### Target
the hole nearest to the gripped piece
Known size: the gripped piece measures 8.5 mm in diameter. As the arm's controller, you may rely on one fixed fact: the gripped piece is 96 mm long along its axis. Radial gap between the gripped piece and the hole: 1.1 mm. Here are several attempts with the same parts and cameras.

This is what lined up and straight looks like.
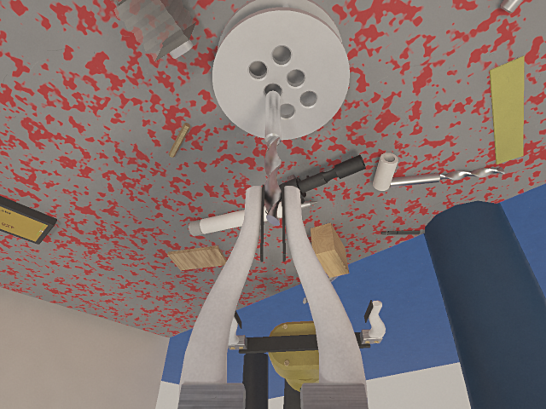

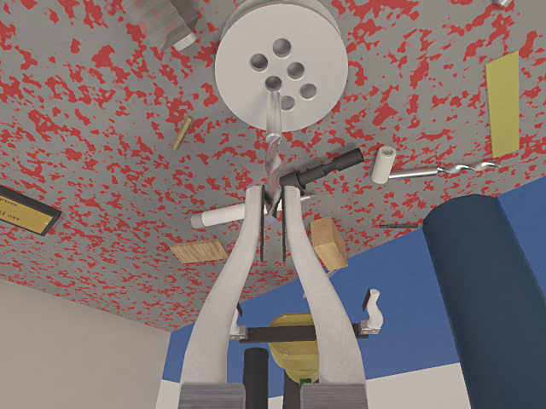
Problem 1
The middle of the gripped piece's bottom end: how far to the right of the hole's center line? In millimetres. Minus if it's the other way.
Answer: 0.7

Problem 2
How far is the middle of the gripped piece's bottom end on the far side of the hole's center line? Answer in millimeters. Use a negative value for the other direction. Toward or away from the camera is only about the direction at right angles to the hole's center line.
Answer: 0.0

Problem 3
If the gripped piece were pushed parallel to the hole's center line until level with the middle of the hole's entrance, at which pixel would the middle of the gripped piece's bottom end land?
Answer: (274, 84)

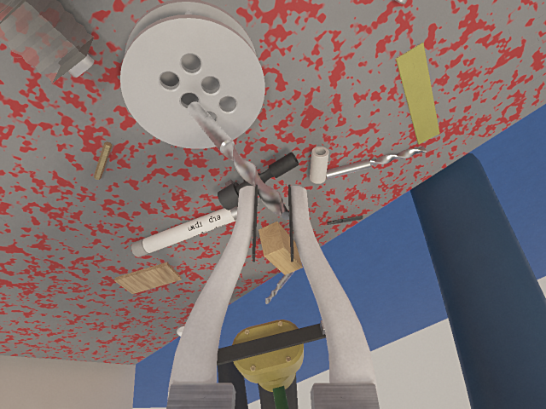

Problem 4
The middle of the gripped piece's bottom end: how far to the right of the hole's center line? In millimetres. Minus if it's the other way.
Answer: 1.9

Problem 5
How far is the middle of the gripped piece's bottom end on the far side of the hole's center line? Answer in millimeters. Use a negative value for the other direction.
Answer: -1.4

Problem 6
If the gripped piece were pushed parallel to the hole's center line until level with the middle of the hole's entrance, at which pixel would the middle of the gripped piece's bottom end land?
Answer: (193, 99)

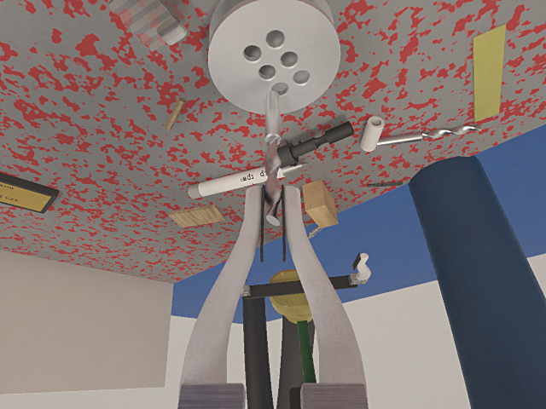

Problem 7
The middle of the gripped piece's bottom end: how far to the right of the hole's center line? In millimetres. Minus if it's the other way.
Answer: 2.2

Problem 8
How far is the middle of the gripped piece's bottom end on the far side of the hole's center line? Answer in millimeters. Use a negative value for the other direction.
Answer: 0.3

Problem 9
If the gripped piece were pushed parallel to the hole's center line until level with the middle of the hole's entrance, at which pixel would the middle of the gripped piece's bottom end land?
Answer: (270, 73)
